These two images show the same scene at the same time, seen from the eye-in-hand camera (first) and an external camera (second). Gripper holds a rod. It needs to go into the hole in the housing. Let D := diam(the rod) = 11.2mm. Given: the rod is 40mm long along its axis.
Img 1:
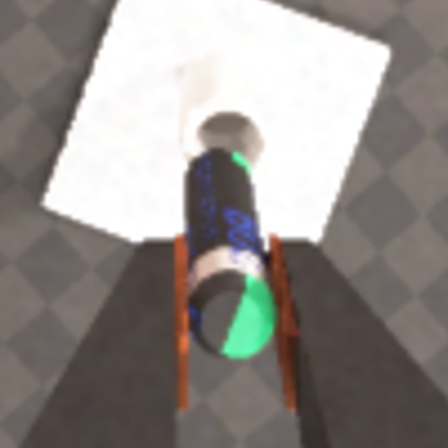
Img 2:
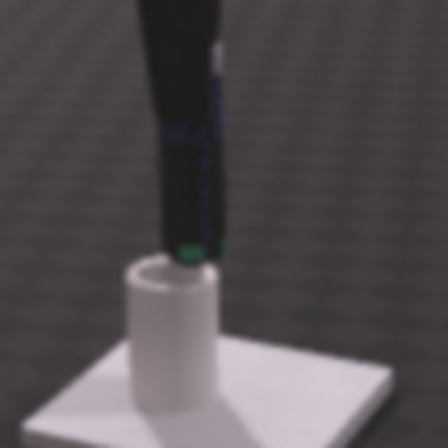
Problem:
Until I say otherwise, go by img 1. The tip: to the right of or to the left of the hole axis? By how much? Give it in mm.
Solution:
2.3 mm left

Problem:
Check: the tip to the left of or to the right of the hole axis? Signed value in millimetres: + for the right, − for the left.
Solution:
-2.3

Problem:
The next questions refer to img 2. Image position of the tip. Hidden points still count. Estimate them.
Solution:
(194, 259)

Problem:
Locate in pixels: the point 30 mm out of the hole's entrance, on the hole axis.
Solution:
(168, 101)

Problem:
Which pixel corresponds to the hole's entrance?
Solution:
(171, 272)

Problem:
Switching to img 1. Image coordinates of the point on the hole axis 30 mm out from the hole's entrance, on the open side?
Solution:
(240, 240)

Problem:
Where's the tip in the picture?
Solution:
(217, 179)

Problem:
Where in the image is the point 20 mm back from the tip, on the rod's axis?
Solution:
(223, 242)

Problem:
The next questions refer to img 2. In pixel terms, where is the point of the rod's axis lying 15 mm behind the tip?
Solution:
(191, 173)

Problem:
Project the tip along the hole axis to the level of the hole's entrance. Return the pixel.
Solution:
(194, 278)

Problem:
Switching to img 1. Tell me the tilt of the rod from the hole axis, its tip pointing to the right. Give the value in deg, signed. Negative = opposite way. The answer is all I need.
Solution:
0

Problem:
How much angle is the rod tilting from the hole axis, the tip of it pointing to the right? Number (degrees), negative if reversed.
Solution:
0

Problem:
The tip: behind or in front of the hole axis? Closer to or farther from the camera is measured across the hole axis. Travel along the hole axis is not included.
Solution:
Behind

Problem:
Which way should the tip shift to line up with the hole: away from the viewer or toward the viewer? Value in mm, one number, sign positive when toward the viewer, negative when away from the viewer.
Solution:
3.7

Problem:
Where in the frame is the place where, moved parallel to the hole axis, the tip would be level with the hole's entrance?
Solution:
(216, 169)

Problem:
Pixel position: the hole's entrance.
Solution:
(228, 145)

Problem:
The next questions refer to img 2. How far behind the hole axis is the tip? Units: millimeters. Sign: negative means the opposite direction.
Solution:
-2.2

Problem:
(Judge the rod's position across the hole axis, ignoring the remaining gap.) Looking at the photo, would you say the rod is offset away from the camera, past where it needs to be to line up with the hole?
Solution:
No
